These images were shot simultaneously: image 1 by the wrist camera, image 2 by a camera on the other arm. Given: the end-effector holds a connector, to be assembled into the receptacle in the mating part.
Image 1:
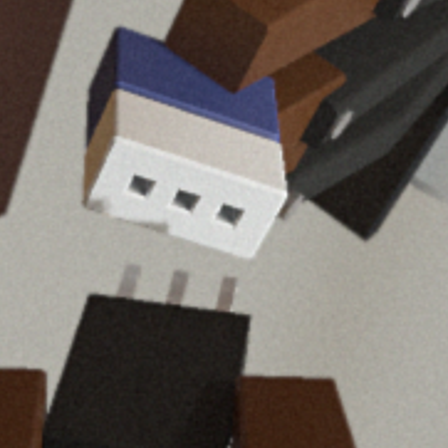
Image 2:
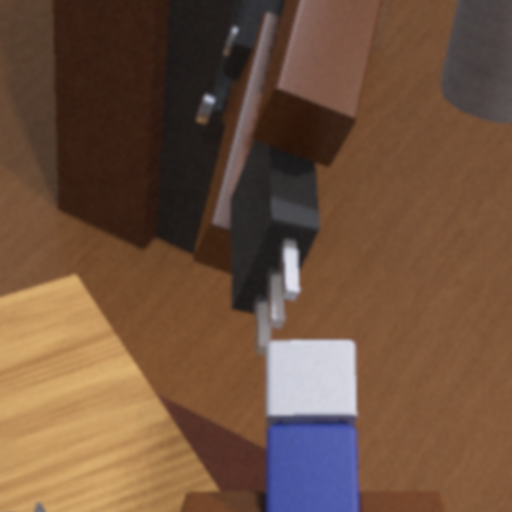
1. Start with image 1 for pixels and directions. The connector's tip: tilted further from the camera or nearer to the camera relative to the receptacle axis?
further
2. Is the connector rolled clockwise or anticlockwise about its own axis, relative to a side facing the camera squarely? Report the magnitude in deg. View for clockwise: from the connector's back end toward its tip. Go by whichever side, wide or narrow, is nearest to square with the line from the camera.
9° anticlockwise
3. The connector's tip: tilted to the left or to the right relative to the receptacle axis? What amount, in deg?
10° right
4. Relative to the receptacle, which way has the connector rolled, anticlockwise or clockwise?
anticlockwise
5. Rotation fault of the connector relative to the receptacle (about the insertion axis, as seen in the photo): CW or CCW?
CCW
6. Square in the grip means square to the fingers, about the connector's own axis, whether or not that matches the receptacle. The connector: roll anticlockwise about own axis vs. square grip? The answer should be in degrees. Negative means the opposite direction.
-1
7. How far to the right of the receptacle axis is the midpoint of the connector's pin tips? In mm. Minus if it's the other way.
-0.5
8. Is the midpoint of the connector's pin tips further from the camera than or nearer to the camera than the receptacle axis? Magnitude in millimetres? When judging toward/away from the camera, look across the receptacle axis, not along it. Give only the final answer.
4.0 mm further
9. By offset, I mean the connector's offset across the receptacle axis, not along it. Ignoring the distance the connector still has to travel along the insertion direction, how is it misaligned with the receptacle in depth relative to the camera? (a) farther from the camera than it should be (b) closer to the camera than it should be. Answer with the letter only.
a
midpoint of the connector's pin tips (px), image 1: (181, 276)
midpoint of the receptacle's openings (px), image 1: (184, 201)
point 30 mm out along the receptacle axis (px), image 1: (190, 394)
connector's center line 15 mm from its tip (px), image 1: (157, 367)
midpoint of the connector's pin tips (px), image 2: (276, 323)
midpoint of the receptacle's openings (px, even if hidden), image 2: (309, 383)
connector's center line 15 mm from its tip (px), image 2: (273, 235)
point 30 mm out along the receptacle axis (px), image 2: (307, 177)
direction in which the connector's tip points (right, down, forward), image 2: [0.00, 0.83, -0.55]
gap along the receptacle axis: 7.6 mm
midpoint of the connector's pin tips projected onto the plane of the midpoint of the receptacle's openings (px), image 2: (276, 378)
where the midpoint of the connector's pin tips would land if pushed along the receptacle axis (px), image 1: (180, 232)
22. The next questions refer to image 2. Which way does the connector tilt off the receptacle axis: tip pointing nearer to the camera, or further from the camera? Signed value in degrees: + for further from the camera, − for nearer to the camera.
-10
